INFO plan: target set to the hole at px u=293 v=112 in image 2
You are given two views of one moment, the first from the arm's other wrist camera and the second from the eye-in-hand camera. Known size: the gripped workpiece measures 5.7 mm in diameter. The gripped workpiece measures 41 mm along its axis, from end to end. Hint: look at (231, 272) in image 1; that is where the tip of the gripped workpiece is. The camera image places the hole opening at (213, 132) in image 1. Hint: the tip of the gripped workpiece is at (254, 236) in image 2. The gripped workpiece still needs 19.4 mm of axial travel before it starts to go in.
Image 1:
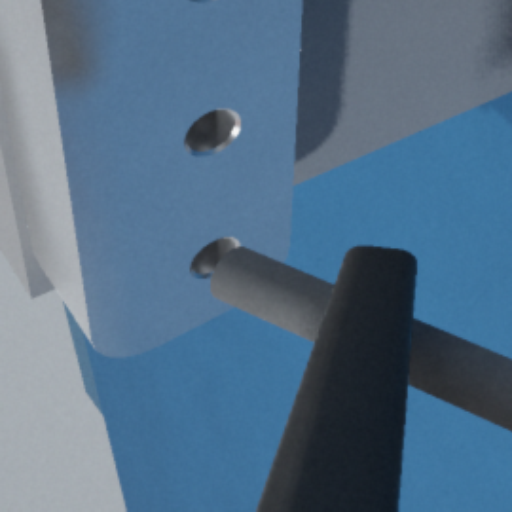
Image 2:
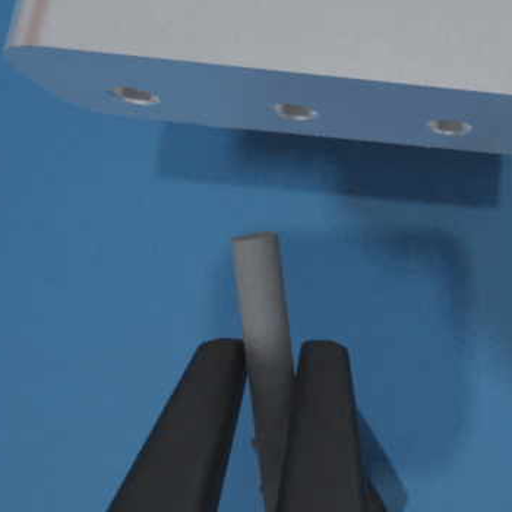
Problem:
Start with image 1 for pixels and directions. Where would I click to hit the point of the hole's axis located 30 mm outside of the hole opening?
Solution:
(357, 295)
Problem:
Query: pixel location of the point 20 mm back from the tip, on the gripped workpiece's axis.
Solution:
(388, 340)
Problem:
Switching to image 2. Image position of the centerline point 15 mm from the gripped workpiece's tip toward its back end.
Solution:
(268, 351)
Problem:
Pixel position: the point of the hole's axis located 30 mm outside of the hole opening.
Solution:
(262, 323)
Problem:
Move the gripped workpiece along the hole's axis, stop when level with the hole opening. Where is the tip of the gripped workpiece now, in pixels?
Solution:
(276, 91)
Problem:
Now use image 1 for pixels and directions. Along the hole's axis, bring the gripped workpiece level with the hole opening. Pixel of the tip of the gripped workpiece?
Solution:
(144, 164)
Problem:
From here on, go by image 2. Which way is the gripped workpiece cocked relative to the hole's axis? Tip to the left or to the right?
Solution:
Left
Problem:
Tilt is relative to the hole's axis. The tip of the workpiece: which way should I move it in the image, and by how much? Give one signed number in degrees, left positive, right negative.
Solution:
-15°
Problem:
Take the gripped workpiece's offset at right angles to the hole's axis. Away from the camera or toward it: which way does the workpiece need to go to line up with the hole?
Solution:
away
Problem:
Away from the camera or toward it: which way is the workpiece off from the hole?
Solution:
toward
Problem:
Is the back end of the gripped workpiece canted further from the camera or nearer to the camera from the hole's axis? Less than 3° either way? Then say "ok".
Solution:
Further
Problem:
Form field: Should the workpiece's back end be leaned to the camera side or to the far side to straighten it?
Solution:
The back end should be leaned 15° to the camera side.
